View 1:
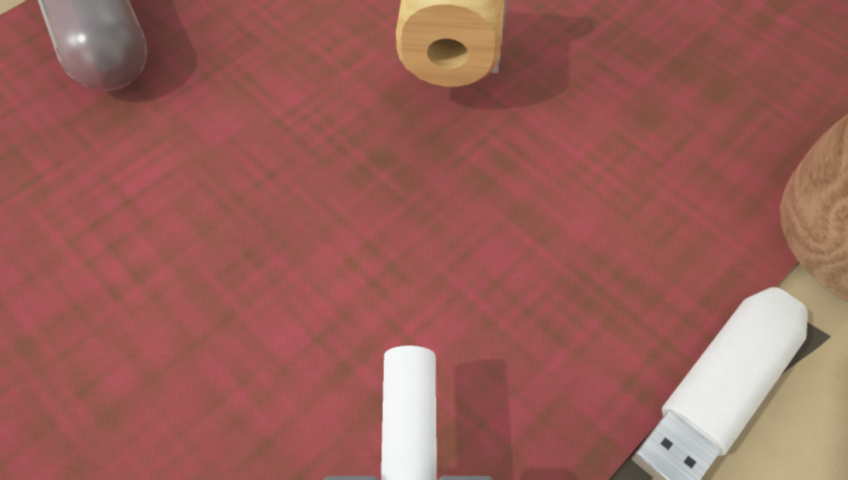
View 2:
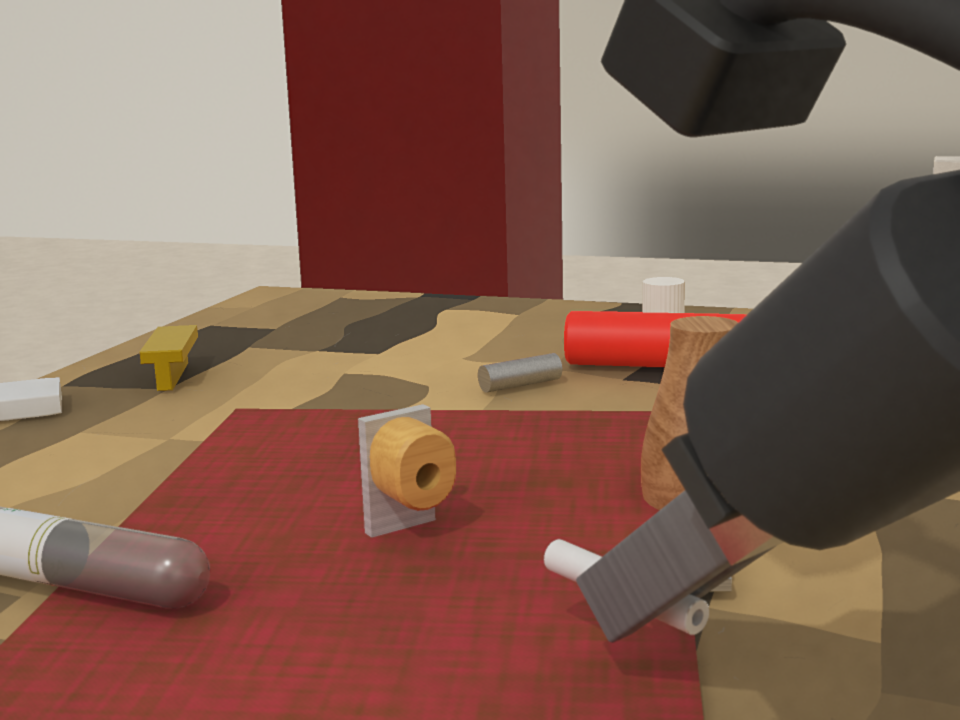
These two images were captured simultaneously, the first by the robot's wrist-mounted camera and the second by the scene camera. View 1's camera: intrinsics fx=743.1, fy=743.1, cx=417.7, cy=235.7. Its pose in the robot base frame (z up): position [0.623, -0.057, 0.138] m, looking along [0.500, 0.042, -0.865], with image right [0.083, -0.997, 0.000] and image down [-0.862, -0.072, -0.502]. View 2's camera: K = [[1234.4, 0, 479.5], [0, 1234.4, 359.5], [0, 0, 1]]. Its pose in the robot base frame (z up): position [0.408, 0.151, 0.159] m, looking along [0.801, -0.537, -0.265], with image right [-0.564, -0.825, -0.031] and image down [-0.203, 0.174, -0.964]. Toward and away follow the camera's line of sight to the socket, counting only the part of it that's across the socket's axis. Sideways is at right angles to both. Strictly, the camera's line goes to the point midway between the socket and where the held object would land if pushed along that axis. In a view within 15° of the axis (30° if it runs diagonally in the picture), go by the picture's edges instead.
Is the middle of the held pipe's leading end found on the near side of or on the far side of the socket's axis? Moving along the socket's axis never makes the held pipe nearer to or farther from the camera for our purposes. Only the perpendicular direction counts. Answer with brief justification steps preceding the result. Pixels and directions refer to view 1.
View 1: tip at [409, 355], socket at [447, 53]
View 2: tip at [556, 555], socket at [428, 476]
Let g be the gap along the axis, d the offset away from view 1's camera, and s the offset to the right in view 1
s ≈ -0.3 mm
In view 1 it looks 54.8 mm out along the axis: 0.72 g + 0.69 d = 54.8
In view 2 it looks 1.8 mm across the axis (down is positive): 0.83 d - 0.56 s = 1.8
Solving: g = 74.2 mm, d = 2.0 mm
Answer: Far side

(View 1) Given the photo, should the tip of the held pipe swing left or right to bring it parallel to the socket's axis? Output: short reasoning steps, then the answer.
Tip at [409, 355]
20 mm back along its center line: [409, 465]
If it were straight, that would be at [396, 465]
The difference has a component of 12.6 px right
At about 5.82 px/mm, that's 12.6 / 5.82 = 2.2 mm
Its back end leans asin(2.2 / 20) = 6° that way, so its tip points left
Answer: Right
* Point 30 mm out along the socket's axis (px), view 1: [435, 157]
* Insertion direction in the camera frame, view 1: [0.11, -0.86, 0.50]
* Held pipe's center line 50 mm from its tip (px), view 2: [685, 612]
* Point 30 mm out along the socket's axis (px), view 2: [475, 503]
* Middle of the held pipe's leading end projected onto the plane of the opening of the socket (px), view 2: [427, 482]
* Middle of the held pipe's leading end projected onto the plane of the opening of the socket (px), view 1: [445, 59]

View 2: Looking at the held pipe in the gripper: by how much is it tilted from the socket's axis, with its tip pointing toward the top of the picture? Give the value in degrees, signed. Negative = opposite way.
-4

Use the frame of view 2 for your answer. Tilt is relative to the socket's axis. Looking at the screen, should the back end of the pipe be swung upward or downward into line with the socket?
downward
